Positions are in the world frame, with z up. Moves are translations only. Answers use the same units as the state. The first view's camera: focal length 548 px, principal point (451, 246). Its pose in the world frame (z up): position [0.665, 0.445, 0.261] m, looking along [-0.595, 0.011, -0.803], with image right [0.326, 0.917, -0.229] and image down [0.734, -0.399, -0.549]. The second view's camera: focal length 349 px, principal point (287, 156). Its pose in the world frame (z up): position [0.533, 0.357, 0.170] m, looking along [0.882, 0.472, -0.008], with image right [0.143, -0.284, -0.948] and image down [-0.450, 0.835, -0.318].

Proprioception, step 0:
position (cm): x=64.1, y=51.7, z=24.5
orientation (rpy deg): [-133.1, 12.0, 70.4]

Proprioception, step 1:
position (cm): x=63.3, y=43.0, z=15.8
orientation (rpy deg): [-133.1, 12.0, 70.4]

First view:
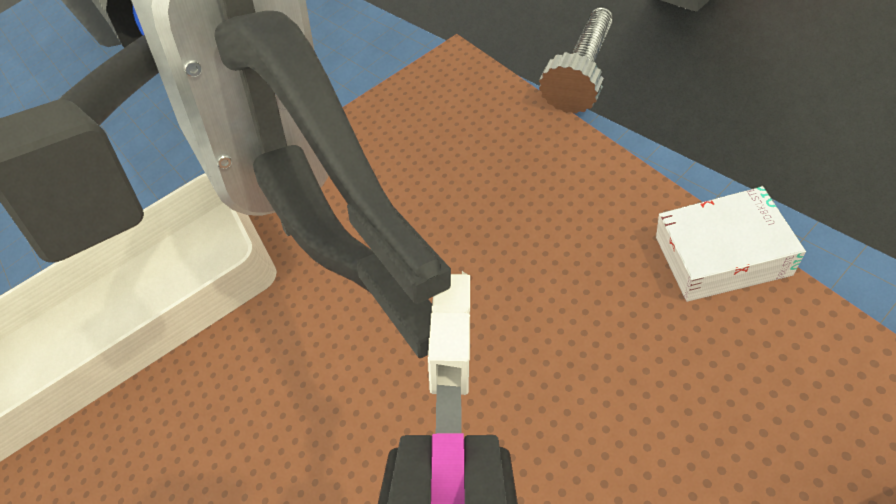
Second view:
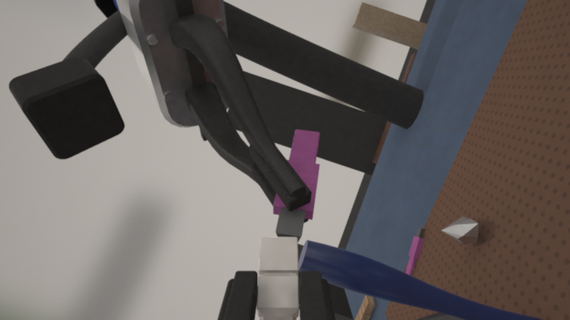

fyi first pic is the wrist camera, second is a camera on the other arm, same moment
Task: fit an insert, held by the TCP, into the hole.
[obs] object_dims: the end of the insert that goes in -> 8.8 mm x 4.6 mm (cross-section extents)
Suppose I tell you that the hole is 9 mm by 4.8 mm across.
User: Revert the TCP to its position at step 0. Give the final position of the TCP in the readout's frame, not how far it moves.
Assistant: x=64.1, y=51.7, z=24.5

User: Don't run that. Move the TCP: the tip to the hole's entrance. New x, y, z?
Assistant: x=63.1, y=43.1, z=16.1
